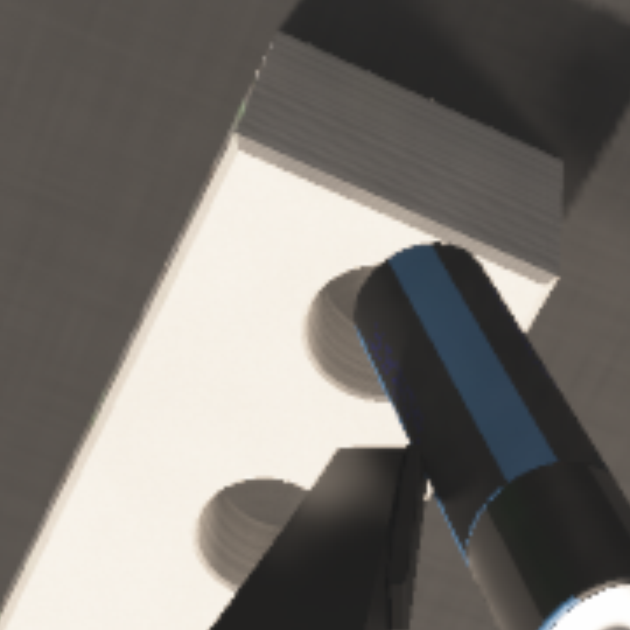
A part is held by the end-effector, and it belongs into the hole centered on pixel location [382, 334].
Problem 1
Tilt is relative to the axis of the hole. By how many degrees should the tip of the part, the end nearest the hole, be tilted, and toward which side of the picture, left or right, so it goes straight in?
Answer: 23° to the right
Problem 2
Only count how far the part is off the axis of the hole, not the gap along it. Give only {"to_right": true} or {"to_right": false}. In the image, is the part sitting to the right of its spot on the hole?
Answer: {"to_right": true}
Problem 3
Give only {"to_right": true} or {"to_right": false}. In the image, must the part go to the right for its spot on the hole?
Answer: {"to_right": false}
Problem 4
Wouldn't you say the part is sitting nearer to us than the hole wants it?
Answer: Yes
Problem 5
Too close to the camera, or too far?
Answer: Too close.
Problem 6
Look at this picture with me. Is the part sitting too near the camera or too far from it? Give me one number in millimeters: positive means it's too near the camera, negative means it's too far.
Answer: +13.4 mm
